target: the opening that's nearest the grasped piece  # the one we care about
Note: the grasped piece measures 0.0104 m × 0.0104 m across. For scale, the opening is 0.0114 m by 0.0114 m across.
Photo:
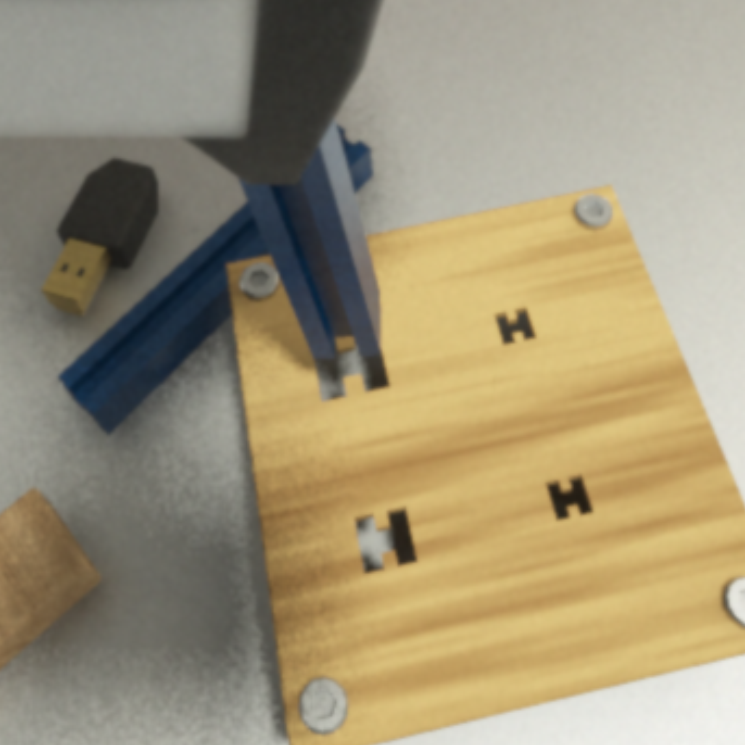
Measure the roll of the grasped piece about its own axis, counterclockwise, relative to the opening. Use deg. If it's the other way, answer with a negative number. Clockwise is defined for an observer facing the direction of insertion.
-11.2
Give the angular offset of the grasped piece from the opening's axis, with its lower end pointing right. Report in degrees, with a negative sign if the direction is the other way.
4.1
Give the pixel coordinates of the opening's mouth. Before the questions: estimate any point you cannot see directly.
[349, 361]
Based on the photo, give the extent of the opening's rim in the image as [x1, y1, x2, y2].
[311, 325, 388, 399]
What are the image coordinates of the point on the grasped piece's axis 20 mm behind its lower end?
[327, 264]
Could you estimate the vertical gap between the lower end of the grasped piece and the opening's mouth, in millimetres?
13.7 mm
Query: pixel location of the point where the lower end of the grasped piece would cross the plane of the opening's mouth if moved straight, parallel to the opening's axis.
[353, 361]
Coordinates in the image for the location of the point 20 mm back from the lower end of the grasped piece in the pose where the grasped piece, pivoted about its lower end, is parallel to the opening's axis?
[337, 263]
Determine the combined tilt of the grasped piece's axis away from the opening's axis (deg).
4.1 degrees
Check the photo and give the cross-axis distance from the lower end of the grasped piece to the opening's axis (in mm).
0.7 mm
